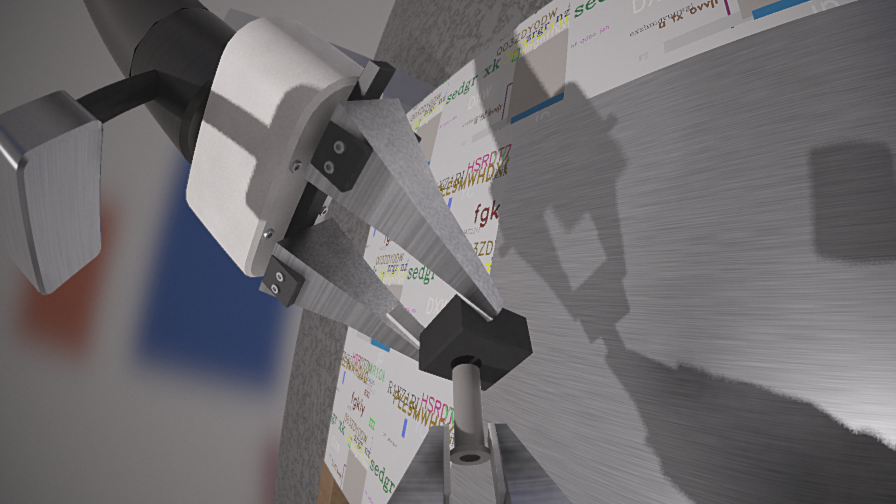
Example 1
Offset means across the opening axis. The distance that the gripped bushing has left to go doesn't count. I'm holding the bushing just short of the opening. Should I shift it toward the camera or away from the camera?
I should shift it toward the camera.
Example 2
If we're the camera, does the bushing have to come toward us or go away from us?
toward us
